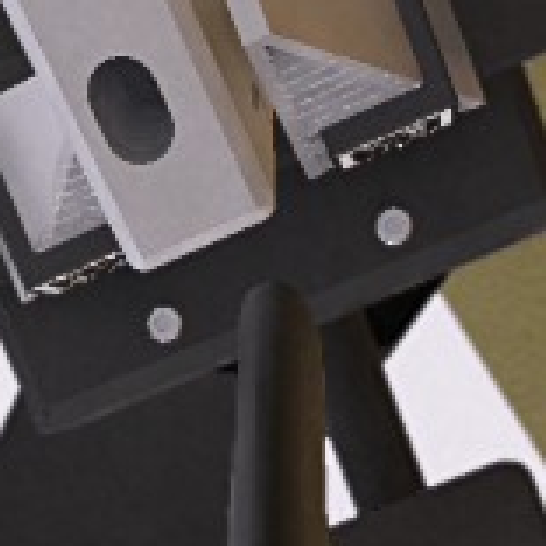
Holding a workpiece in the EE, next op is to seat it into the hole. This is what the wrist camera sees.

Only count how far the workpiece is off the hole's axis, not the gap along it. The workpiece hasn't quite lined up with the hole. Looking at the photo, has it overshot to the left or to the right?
It has overshot to the right.
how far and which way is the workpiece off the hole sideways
16.0 mm right
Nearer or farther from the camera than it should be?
farther
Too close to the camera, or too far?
Too far.
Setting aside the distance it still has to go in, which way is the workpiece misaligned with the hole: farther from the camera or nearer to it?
Farther
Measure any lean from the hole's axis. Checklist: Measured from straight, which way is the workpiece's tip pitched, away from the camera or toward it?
The tip is pitched 2° toward the camera.
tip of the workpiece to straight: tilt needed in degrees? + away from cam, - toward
+2°
